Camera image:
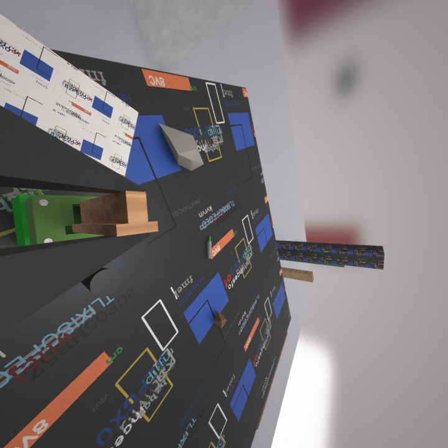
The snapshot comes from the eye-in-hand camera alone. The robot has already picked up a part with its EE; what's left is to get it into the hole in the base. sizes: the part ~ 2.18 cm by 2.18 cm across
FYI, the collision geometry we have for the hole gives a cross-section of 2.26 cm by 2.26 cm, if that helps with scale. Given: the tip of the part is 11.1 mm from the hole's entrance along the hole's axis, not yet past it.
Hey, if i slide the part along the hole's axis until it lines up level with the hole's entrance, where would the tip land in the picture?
[84, 216]
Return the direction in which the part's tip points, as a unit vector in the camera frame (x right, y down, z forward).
[-0.80, 0.00, 0.60]
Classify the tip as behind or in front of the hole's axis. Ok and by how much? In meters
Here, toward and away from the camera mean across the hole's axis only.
0.0012 m behind
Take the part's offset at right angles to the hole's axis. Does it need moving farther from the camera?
No.
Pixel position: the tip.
[89, 216]
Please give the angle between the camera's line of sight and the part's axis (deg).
16
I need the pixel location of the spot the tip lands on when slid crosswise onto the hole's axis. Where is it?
[87, 218]
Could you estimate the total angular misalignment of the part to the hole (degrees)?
0
